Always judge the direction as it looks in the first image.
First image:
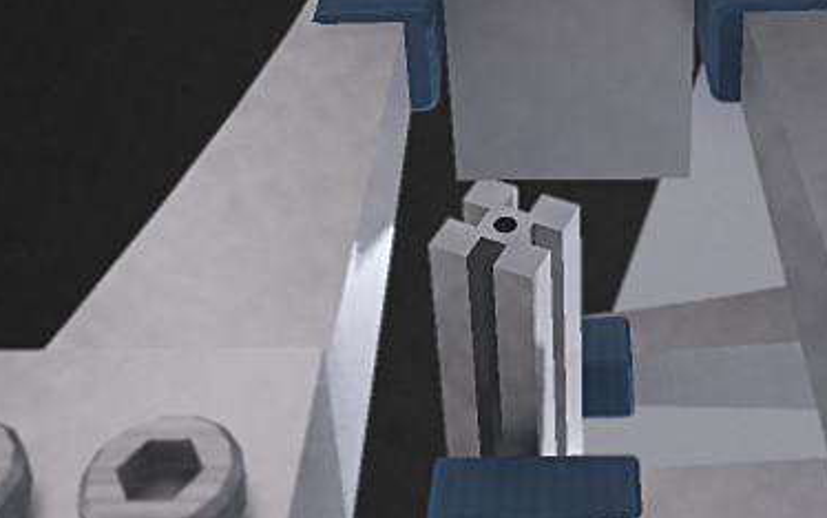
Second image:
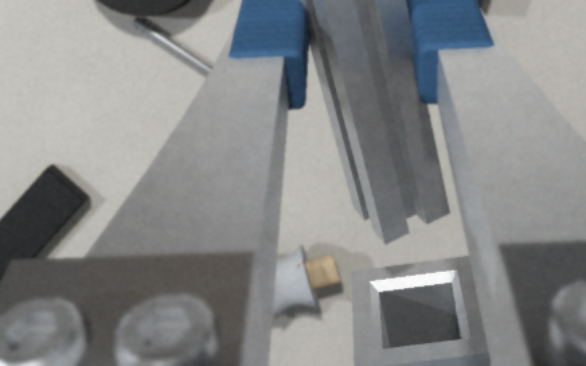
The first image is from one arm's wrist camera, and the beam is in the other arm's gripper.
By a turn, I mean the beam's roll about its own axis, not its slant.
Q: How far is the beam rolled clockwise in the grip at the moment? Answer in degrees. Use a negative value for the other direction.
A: 24
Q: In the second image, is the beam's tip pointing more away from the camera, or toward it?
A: Away
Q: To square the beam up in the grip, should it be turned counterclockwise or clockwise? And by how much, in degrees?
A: 24° counterclockwise
